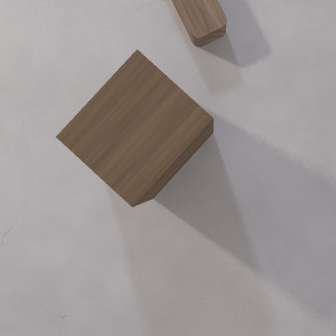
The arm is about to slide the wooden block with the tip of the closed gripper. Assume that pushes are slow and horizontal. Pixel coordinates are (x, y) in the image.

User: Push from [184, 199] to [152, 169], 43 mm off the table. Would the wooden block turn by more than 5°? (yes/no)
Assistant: yes
